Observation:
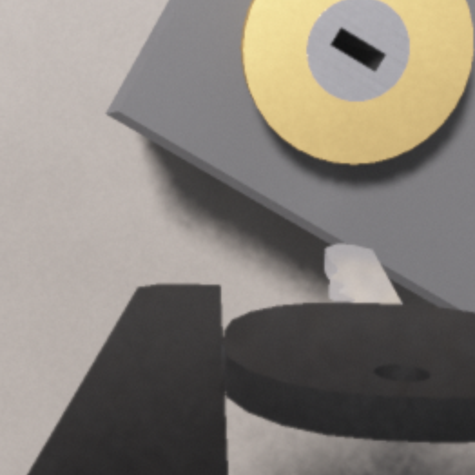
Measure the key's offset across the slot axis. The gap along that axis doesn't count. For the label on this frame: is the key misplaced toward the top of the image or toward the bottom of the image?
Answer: Bottom
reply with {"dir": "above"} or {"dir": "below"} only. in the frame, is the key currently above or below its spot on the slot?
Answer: {"dir": "below"}
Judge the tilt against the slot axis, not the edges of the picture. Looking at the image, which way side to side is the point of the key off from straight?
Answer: Right
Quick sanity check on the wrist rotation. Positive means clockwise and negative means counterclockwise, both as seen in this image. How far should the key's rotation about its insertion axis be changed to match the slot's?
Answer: 29°
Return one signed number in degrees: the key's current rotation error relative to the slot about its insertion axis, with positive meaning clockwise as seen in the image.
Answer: -29
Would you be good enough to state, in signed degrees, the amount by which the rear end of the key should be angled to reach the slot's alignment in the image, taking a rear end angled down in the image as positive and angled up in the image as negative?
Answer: +2°
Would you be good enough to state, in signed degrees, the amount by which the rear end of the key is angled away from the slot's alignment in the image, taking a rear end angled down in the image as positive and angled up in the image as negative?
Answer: -2°
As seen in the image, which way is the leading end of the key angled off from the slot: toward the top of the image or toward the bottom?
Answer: bottom
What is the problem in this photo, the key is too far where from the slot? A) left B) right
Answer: A
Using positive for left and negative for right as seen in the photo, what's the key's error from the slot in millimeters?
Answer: +1.1 mm
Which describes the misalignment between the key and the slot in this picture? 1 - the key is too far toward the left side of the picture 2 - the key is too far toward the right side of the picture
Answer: 1
